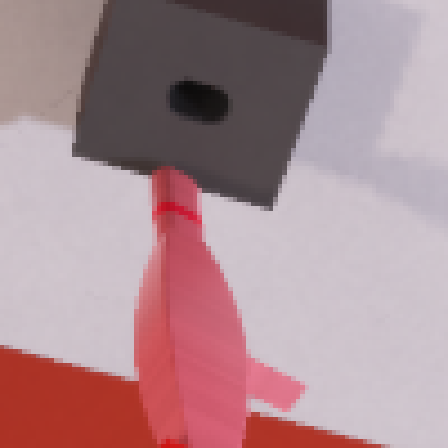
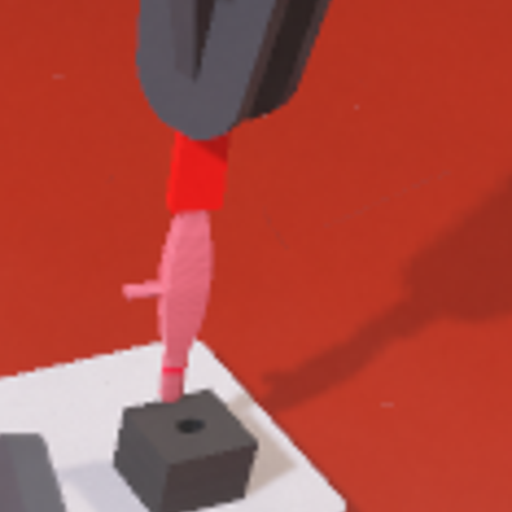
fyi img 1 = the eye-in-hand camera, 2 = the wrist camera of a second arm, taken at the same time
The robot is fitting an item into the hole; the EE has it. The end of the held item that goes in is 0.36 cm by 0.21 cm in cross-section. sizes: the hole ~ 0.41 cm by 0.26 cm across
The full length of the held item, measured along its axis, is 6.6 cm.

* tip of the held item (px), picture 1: (173, 178)
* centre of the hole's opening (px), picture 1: (198, 102)
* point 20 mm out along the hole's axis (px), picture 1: (188, 255)
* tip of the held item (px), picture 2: (170, 398)
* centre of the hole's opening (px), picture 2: (190, 425)
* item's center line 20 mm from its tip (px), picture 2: (183, 290)
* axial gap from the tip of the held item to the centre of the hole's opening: 0.3 mm
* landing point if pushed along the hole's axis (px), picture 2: (169, 400)
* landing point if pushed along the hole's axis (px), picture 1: (173, 176)

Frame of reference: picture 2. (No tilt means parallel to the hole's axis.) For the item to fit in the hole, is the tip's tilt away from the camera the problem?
Yes

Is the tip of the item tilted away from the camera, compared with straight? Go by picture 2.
Yes

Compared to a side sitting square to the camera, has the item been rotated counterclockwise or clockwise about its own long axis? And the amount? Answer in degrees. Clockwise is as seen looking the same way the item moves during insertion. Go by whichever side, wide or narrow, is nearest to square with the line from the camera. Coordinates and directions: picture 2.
Hard to tell from this view: probably between 34.0° clockwise and 30.0° counterclockwise. I'd look again from closer, or from another side.

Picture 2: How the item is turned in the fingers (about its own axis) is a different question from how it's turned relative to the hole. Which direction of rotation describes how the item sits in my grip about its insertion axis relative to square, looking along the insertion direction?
Clockwise

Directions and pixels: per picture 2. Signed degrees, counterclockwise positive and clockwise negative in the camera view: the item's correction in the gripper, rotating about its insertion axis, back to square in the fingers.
32.0°

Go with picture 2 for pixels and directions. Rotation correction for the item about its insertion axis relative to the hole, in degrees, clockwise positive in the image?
-15.7

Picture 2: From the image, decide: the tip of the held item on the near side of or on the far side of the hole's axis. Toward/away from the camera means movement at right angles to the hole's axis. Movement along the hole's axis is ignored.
far side
